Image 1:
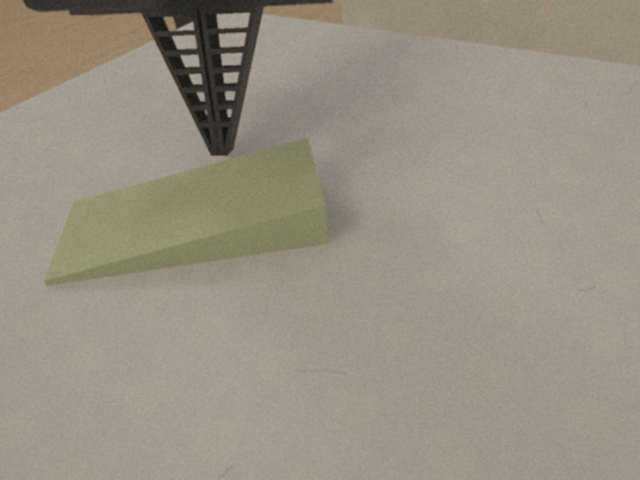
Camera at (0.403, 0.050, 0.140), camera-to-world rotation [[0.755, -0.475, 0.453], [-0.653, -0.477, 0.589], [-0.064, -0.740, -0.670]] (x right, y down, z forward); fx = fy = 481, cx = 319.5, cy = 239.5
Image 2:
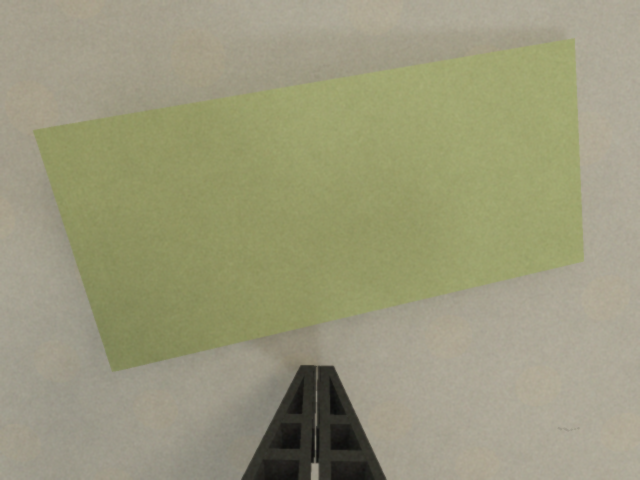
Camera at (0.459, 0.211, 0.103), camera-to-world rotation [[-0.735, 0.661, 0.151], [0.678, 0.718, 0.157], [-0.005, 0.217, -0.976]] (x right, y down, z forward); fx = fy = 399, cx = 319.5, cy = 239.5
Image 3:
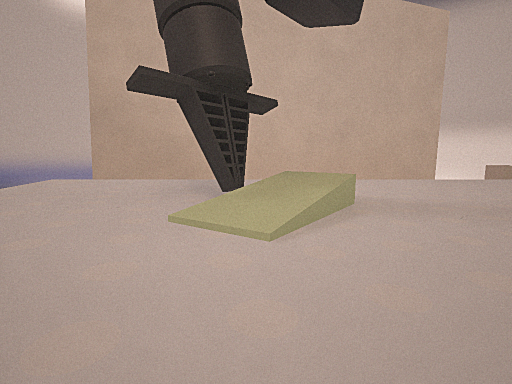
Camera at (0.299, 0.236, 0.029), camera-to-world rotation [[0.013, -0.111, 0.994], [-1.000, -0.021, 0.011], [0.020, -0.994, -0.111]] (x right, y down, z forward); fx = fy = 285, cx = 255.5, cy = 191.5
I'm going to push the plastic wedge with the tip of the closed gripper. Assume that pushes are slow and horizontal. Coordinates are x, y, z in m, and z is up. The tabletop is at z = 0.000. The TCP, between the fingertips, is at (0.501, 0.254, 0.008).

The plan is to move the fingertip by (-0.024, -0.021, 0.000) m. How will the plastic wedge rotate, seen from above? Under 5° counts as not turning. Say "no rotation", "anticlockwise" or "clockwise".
anticlockwise

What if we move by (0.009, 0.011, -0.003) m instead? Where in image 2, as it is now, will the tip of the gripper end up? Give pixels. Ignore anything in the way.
(319, 422)
